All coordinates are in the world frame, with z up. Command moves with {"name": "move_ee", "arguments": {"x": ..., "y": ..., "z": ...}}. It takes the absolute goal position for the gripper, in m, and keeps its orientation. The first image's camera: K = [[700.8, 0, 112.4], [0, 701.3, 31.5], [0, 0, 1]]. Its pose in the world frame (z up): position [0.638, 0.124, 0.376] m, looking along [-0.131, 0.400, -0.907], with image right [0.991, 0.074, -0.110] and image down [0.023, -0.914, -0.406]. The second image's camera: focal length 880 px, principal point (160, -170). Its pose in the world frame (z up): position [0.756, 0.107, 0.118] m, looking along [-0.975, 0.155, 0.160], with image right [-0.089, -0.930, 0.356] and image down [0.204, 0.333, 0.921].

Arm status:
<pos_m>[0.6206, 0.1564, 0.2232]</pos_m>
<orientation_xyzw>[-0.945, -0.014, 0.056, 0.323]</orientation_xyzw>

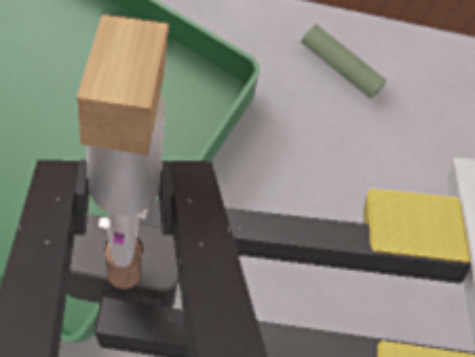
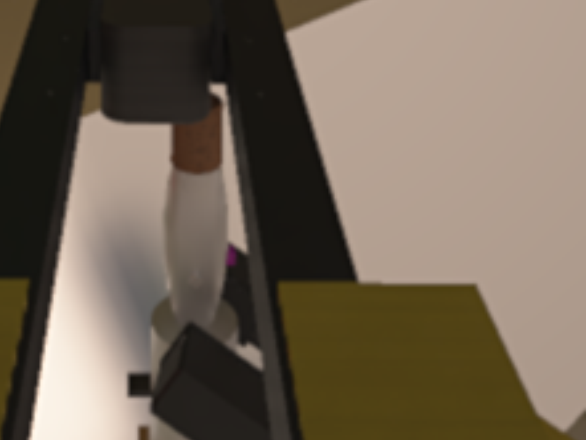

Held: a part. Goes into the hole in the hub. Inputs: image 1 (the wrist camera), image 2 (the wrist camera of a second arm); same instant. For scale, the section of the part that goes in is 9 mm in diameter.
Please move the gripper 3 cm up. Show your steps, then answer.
Now at [0.6206, 0.1564, 0.2232]
Move by [0.0000, 0.0000, 0.0300]
x: 0.6206 + 0.0000 = 0.6206
y: 0.1564 + 0.0000 = 0.1564
z: 0.2232 + 0.0300 = 0.2532
Answer: {"name": "move_ee", "arguments": {"x": 0.6206, "y": 0.1564, "z": 0.2532}}
